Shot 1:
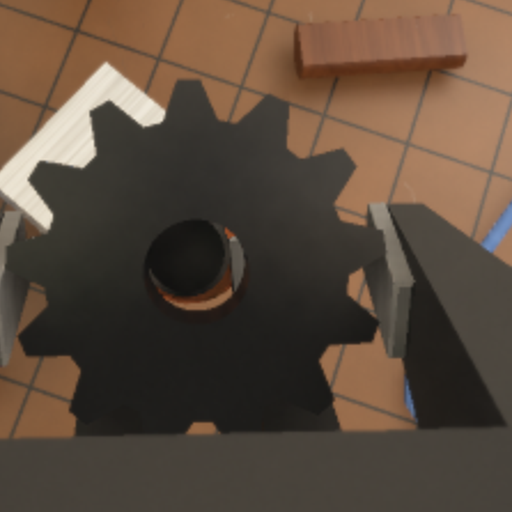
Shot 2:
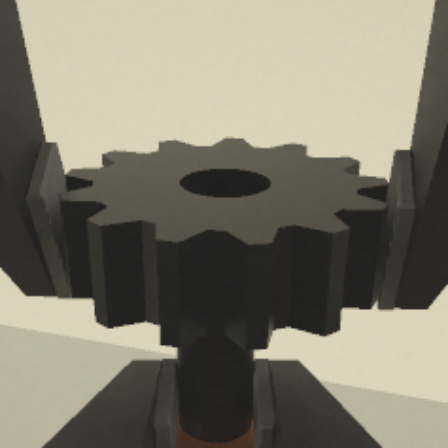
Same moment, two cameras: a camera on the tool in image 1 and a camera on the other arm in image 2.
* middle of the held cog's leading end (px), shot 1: [196, 263]
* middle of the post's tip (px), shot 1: [185, 253]
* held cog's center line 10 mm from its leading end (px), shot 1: [196, 269]
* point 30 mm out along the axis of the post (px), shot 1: [179, 276]
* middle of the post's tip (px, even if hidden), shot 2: [215, 295]
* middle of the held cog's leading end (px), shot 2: [224, 276]
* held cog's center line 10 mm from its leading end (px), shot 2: [225, 208]
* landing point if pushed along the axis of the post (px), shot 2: [224, 298]
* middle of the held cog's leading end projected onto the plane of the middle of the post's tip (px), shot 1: [196, 260]

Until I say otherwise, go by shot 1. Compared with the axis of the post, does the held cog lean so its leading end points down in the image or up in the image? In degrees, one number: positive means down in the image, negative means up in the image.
1

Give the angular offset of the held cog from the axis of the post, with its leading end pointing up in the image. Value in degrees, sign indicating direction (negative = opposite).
-1
